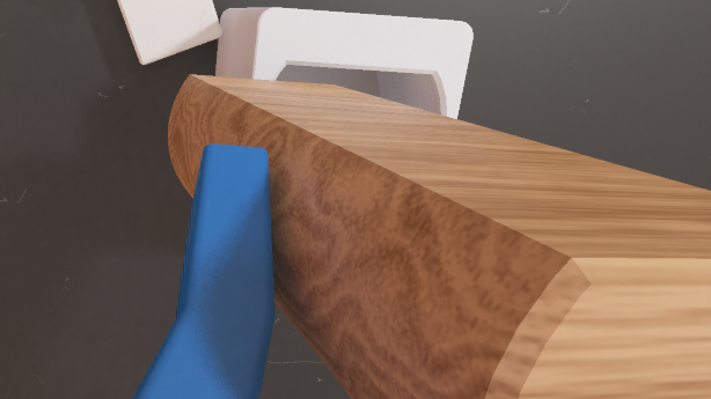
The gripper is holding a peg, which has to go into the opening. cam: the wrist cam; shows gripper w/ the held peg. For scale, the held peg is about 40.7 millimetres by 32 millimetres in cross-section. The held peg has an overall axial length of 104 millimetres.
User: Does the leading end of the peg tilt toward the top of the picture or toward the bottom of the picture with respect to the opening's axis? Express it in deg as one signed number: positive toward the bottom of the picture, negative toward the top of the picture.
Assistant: -0.7
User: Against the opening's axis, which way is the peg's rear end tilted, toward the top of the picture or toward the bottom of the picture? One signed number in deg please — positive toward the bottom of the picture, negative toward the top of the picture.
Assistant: 0.7
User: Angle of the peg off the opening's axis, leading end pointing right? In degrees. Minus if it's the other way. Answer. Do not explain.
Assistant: -8.3
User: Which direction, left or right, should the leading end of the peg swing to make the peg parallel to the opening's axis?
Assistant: right
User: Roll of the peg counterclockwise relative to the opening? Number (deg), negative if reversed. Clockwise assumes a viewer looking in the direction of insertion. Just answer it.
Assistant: -1.1
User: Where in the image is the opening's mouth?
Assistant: (353, 124)
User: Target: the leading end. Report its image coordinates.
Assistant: (255, 131)
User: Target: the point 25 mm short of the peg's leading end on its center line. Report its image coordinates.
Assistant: (299, 157)
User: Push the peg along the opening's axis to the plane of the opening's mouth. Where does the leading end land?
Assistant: (251, 127)
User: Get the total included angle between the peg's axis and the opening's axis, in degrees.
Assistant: 8.3
